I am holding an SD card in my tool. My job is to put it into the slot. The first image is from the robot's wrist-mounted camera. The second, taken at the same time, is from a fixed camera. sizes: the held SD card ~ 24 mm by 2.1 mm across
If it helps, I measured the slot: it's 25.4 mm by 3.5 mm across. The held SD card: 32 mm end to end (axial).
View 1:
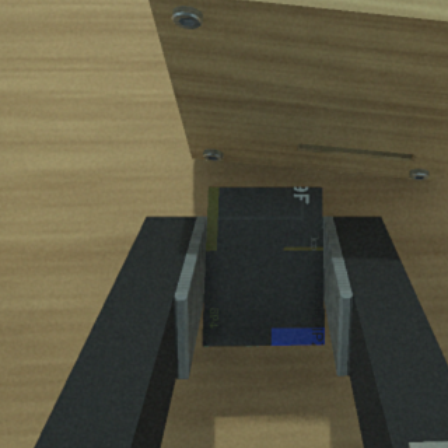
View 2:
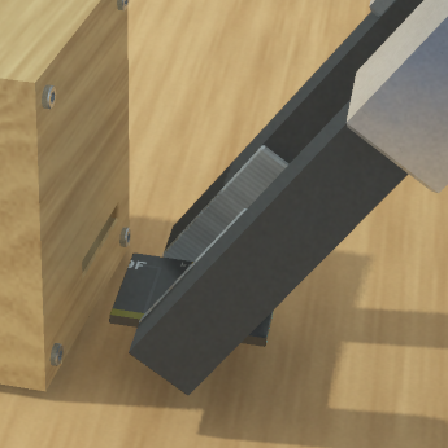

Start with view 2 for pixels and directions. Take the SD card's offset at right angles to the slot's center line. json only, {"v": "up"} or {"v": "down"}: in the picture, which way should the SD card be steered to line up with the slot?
{"v": "up"}
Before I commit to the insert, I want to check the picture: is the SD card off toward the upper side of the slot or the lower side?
It's off toward the lower side in the picture.
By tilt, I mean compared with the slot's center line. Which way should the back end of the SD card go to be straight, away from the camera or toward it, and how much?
Toward the camera, 6 degrees.
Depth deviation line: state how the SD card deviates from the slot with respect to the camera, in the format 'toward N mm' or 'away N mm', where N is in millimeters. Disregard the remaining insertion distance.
toward 17 mm
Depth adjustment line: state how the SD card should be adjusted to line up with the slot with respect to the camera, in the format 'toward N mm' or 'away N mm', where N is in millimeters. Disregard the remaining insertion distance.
away 17 mm
